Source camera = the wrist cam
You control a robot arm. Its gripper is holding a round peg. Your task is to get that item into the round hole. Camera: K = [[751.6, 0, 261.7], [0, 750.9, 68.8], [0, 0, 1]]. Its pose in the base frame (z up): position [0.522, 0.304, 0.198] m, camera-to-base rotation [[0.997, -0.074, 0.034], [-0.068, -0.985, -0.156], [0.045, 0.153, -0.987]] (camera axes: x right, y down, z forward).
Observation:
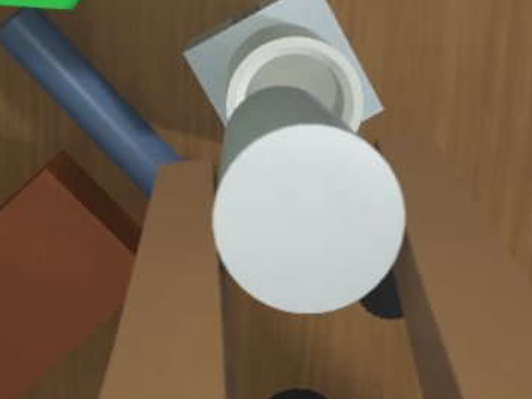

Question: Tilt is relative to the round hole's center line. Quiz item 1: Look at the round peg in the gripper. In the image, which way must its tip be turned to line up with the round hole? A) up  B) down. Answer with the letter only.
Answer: A
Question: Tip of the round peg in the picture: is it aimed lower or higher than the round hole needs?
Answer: lower
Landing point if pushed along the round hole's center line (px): [272, 109]
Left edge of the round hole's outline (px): [244, 105]
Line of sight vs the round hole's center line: 13°
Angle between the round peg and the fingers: 40°
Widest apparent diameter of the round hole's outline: 101 px
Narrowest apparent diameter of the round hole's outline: 98 px
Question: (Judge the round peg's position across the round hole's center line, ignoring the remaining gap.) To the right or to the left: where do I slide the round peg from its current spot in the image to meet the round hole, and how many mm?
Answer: To the right, 4.5 mm
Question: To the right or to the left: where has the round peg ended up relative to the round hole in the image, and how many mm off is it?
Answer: To the left, 4.5 mm
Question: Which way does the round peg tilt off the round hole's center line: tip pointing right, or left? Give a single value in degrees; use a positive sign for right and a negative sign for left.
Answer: +1
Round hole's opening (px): [295, 105]
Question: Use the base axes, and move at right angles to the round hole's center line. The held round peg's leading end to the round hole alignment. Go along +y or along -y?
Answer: +y
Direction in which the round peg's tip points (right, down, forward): [-0.03, -0.06, 1.00]
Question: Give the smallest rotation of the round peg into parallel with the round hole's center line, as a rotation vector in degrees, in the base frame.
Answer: [6, 0, 0]
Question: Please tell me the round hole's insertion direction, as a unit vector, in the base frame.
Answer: [0.00, 0.00, -1.00]
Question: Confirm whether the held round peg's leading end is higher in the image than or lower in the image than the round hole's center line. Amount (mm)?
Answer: Lower, 0.9 mm
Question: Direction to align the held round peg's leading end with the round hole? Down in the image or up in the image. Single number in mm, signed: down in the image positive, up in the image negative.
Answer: -0.9
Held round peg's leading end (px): [281, 143]
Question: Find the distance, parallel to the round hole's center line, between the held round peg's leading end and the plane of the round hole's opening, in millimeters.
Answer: Unclear from nearly end-on: roughly 13 to 29 mm. A side view would settle it.
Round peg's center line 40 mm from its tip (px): [302, 200]
